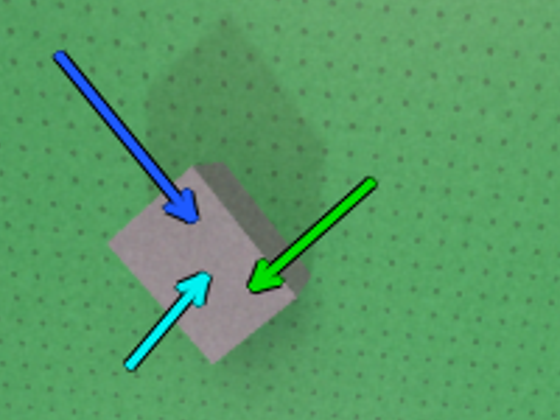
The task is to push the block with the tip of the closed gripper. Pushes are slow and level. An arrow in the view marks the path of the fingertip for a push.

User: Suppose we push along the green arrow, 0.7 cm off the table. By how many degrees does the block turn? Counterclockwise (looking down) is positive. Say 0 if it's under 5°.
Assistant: -39
